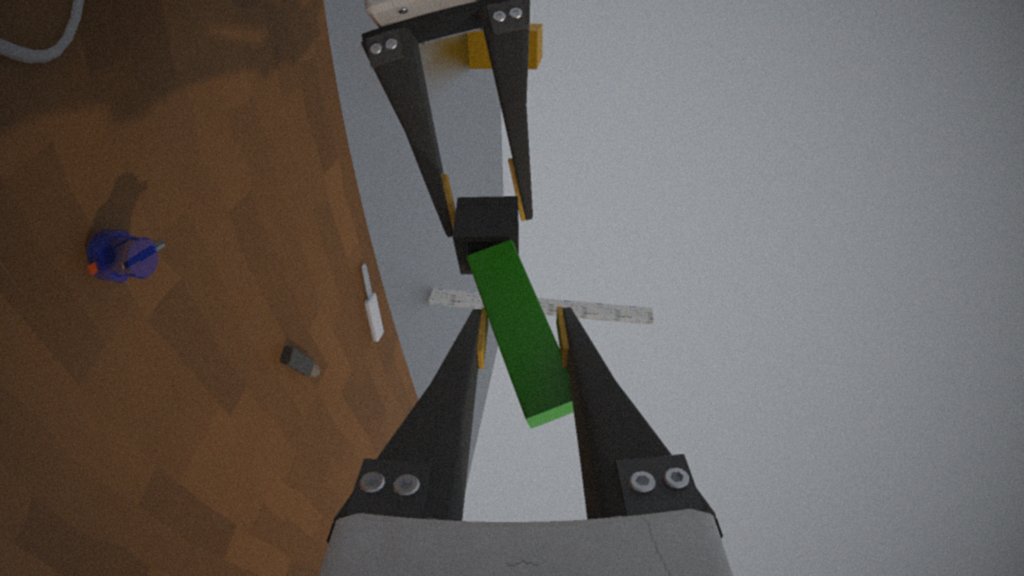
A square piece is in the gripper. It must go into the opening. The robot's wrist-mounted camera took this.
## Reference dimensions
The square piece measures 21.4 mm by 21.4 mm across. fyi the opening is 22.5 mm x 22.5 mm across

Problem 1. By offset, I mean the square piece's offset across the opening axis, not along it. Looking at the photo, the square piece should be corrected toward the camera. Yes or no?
No

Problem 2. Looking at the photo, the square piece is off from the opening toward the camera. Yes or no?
Yes

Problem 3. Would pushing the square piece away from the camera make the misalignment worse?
No

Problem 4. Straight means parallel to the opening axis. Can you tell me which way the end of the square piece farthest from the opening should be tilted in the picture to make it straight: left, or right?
Left

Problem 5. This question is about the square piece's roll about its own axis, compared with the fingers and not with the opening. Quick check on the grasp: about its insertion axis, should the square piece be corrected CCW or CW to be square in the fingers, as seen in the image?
CW

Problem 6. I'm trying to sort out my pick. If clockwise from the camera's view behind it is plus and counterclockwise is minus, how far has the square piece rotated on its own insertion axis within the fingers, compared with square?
-6°

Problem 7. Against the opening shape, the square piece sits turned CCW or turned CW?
CCW

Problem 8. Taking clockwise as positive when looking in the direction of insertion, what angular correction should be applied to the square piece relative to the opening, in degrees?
7°

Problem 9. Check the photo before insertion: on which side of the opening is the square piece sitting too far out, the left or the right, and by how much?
The right, 2.8 mm

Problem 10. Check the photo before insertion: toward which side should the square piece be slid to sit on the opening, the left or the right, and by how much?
The left, 2.8 mm

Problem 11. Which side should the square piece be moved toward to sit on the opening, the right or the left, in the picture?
left
